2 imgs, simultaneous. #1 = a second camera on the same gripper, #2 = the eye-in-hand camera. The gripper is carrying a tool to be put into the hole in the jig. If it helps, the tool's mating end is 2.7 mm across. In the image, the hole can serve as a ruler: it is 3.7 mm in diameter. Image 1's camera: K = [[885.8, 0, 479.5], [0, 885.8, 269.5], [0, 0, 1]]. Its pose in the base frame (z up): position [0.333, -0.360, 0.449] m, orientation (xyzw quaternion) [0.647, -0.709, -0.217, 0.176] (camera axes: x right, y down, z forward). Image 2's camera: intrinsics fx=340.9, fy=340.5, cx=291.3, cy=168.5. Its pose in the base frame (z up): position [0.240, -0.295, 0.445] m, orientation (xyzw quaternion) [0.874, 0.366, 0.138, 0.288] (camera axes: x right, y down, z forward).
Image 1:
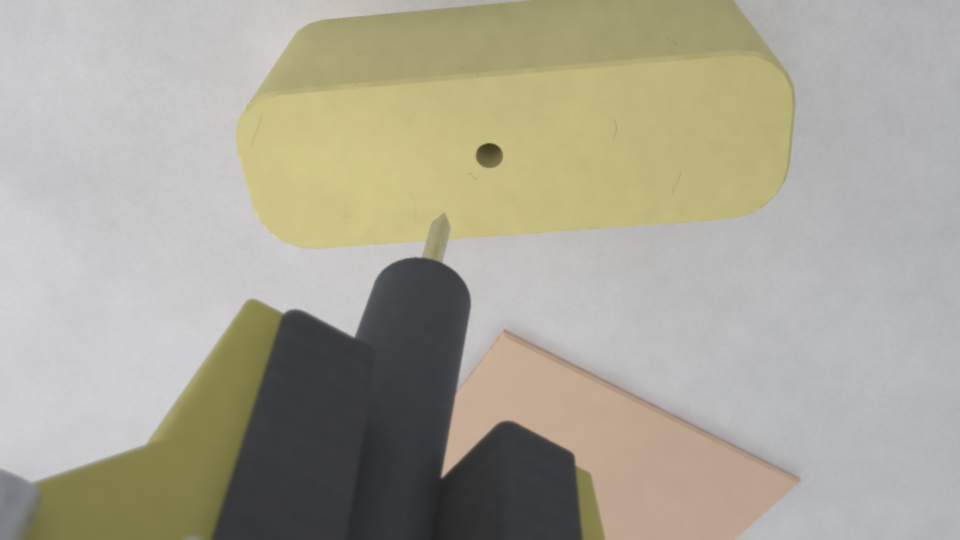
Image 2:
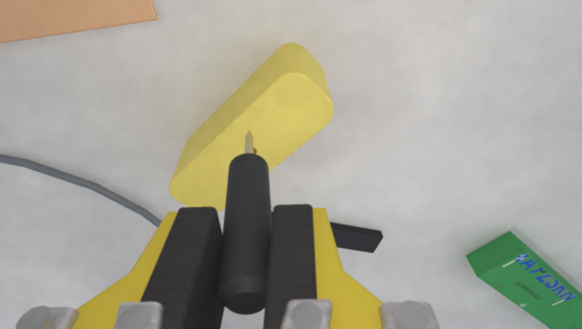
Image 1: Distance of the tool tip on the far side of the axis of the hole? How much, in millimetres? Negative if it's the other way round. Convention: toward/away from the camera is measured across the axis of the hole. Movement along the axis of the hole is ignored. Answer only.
8.4
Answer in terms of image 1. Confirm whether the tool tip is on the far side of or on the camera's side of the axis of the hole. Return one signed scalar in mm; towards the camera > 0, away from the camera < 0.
-8.4
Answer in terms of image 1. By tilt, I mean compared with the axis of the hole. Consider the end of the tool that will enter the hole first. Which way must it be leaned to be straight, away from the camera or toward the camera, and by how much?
Toward the camera, 2°
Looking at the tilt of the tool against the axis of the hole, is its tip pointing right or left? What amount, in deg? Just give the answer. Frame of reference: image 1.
Right, 3°
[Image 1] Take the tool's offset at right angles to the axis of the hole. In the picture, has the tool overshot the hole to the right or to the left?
It has overshot to the left.
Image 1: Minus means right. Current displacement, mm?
5.3 mm
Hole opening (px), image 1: [489, 155]
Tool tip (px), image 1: [444, 213]
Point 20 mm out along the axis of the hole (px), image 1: [485, 229]
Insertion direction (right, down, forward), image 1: [0.03, -0.54, 0.84]
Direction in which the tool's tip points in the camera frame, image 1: [0.09, -0.51, 0.86]
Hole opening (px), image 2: [251, 151]
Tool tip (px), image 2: [249, 131]
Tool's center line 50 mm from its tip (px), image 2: [247, 241]
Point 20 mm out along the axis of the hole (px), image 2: [247, 186]
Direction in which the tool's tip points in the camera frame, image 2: [-0.09, -0.60, 0.80]
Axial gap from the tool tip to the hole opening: 2.1 mm
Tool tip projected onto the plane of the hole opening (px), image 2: [249, 127]
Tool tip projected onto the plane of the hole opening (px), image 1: [445, 206]
